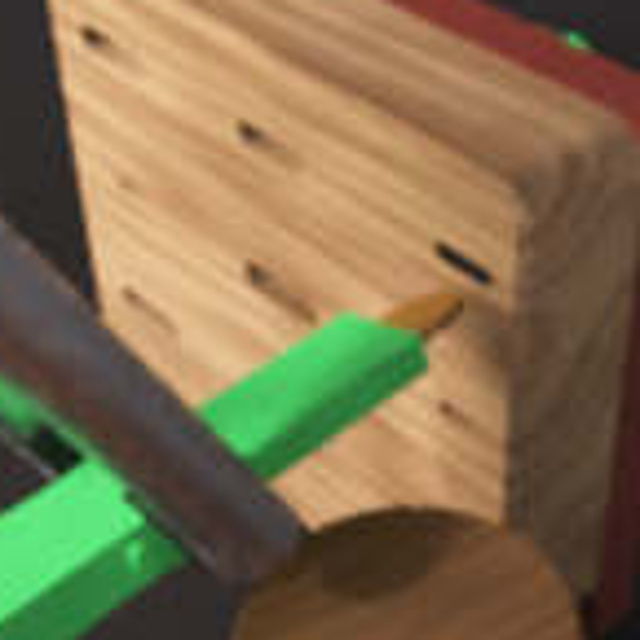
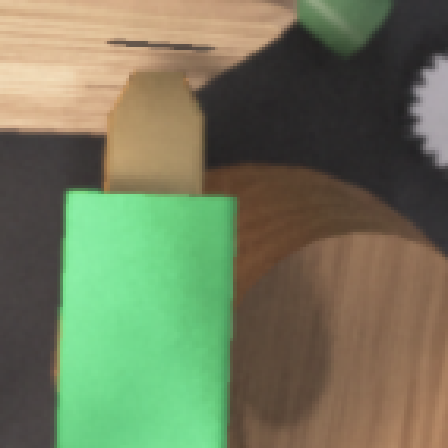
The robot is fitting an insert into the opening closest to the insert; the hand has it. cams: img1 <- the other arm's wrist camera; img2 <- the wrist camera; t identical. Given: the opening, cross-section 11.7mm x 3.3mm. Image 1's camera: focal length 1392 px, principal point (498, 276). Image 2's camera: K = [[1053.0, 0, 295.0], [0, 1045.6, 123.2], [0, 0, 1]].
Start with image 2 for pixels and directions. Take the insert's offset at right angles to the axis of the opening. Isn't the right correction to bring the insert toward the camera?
Yes
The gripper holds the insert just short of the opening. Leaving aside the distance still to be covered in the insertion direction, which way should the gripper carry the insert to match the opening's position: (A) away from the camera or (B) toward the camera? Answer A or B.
B
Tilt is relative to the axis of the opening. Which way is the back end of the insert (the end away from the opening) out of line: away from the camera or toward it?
Away from the camera
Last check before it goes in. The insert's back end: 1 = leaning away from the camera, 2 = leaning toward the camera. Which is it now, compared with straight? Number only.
1
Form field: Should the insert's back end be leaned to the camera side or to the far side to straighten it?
The back end should be leaned 4° to the camera side.
